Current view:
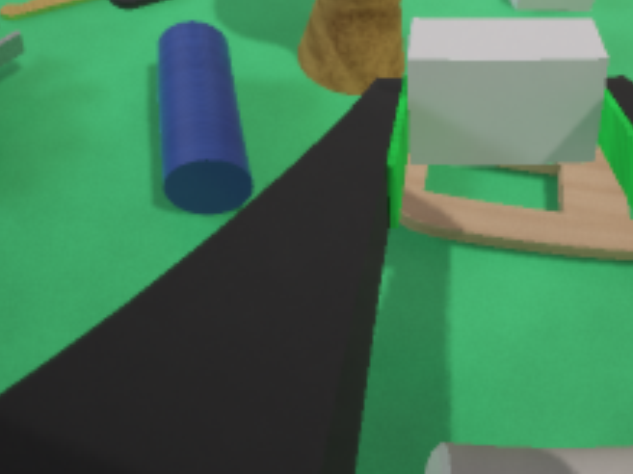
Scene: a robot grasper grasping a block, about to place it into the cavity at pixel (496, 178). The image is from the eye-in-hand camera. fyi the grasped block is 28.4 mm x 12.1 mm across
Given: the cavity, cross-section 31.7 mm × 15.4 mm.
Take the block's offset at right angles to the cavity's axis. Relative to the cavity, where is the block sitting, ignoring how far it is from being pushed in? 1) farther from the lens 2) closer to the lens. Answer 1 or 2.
2
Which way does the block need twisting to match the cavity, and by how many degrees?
Clockwise, 4°
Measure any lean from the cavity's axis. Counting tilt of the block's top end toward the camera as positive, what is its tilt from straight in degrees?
-5°
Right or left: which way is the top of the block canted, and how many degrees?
Left, 11 degrees
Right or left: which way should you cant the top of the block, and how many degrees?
Right, 11 degrees
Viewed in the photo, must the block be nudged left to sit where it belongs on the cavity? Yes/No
No
